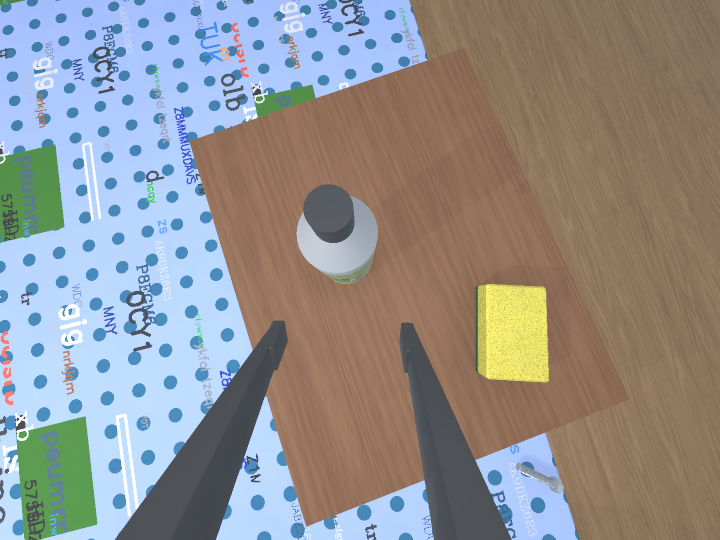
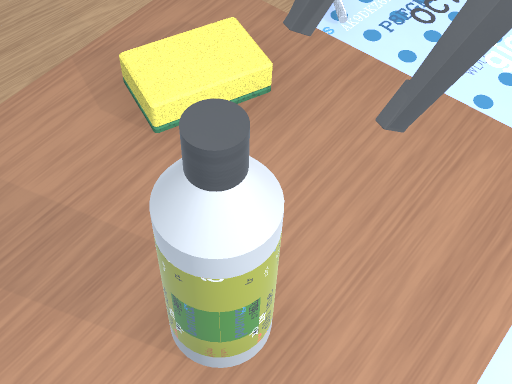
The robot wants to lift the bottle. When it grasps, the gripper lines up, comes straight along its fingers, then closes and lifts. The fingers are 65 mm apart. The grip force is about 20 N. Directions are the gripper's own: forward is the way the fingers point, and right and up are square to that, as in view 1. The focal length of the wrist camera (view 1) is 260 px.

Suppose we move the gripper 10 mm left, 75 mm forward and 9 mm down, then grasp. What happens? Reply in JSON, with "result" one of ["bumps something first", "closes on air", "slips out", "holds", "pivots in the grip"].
{"result": "slips out"}

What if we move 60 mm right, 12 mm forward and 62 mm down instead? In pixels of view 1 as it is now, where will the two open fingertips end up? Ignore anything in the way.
[385, 387] and [475, 389]

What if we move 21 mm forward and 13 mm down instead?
[297, 325] and [394, 327]

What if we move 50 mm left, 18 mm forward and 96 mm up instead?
[163, 142] and [303, 143]
